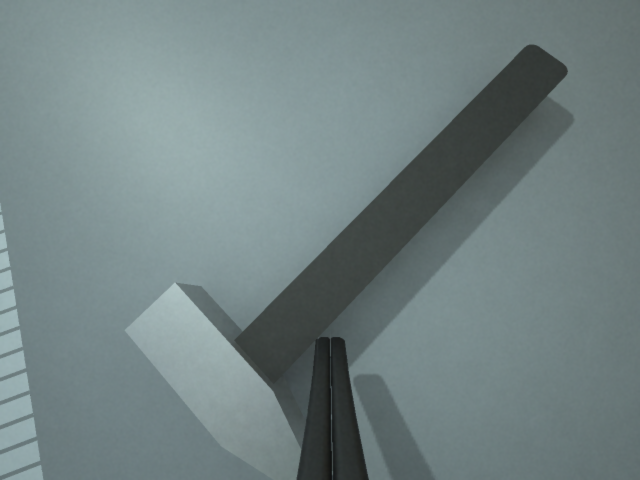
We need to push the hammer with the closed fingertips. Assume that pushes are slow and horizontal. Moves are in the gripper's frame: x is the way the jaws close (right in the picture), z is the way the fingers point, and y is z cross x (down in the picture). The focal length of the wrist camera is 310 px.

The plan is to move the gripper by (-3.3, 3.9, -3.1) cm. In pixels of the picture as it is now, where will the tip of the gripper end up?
(250, 475)

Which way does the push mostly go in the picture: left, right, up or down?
down

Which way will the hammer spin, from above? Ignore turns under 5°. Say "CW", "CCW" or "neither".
CW

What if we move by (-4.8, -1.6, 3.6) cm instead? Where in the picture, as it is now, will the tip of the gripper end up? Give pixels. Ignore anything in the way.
(236, 268)
